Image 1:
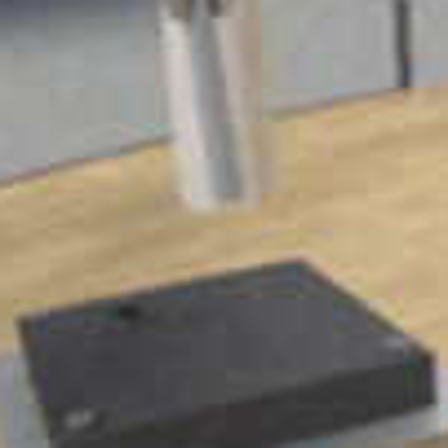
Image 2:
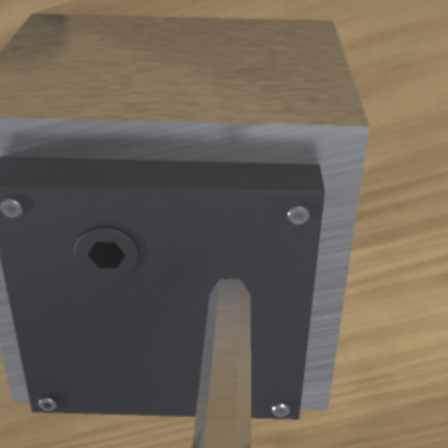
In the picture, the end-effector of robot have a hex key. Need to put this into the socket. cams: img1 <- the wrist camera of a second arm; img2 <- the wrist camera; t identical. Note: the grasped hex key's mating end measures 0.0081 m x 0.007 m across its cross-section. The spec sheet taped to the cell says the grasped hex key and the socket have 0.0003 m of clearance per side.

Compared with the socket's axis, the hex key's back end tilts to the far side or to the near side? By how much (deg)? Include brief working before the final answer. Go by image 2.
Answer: If it were straight, the hex key would be seen about 42° from end-on
It's seen about 28° from end-on
Its back end leans 42 - 28 = 14° to the near side, so its tip points to the far side
Final answer: 14° to the near side

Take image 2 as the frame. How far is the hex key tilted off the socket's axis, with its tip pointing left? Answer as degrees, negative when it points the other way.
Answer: -3

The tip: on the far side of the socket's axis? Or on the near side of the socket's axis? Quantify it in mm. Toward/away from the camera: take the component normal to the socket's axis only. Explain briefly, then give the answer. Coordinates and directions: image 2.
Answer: Image 2: tip at (230, 293), socket at (106, 255)
Image 1: tip at (230, 201), socket at (129, 311)
Let g be the gap along the axis, d the offset away from image 2's camera, and s the offset to the right in image 2
s ≈ 27.3 mm
In image 2 it looks 1.6 mm out along the axis: 0.65 g + 0.76 d - 0.1 s = 1.6
In image 1 it looks 21.8 mm out along the axis: 0.95 g - 0.32 d = 21.8
Solving: g = 19.3 mm, d = -10.8 mm
Final answer: 10.8 mm to the near side

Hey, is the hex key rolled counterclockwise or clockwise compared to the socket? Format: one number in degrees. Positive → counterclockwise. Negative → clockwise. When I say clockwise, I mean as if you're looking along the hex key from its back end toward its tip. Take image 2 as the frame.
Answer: 2

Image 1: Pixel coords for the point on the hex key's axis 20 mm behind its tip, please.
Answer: (215, 119)

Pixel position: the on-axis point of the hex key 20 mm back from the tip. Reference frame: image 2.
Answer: (227, 348)

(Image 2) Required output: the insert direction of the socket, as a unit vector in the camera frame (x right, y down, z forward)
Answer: [0.02, -0.53, 0.85]

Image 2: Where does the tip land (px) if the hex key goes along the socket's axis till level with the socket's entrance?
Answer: (231, 235)

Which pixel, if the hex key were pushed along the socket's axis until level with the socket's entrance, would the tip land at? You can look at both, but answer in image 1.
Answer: (239, 278)

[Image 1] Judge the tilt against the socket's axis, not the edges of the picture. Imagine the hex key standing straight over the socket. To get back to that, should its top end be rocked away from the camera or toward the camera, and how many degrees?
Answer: Toward the camera, 14 degrees.

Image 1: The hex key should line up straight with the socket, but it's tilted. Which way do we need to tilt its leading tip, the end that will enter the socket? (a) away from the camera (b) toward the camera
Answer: a
